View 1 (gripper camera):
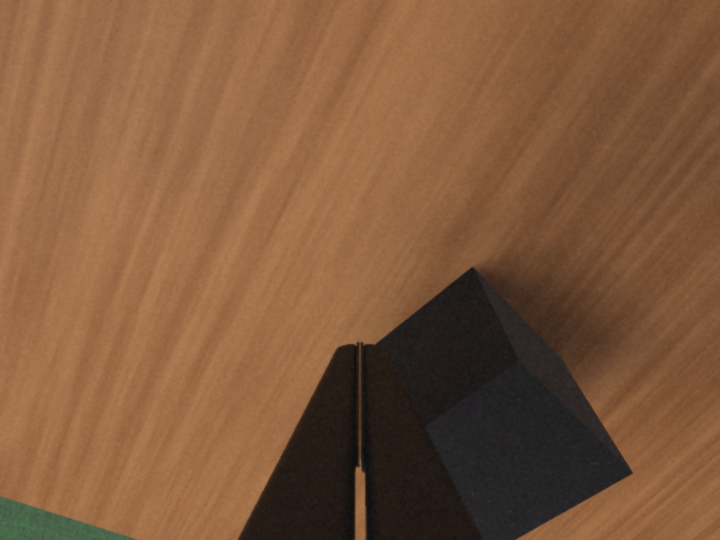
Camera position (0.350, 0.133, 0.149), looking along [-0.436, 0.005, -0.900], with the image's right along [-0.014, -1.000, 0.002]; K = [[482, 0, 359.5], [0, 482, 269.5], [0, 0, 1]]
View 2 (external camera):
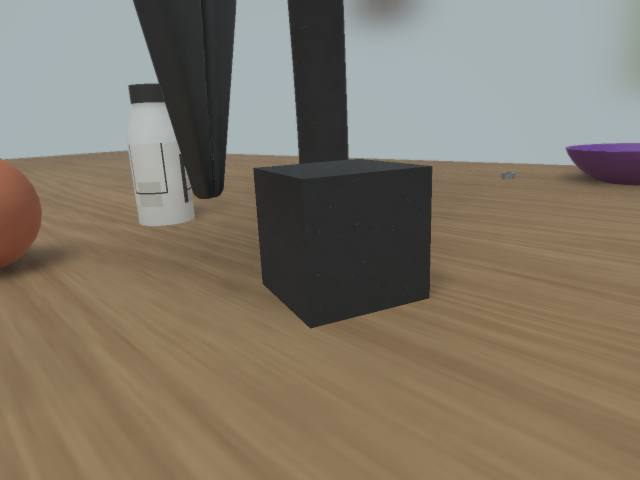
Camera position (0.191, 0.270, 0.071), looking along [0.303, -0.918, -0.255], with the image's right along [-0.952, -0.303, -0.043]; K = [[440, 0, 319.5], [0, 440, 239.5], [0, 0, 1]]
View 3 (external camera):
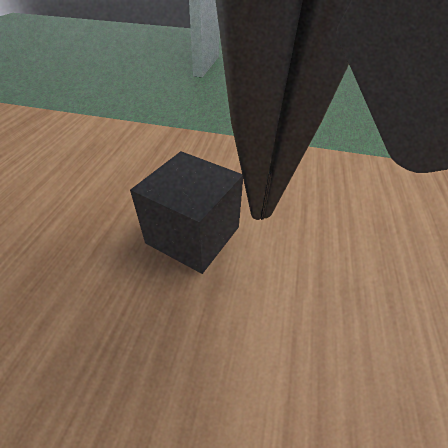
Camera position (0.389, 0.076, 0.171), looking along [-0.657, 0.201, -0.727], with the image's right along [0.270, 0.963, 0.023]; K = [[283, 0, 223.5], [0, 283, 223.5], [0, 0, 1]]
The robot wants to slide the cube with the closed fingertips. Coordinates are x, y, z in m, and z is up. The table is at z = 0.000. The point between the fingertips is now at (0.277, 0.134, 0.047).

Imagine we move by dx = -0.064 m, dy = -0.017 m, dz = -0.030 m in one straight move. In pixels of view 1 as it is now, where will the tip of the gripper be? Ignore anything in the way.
(407, 445)

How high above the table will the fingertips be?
0.017 m

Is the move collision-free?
No.

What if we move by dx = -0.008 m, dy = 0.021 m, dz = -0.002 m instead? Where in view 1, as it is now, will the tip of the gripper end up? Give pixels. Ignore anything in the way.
(281, 371)

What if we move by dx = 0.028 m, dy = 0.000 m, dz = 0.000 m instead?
(358, 251)

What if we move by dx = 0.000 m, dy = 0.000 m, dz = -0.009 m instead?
(359, 331)

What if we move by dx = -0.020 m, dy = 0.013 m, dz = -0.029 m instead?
(321, 350)
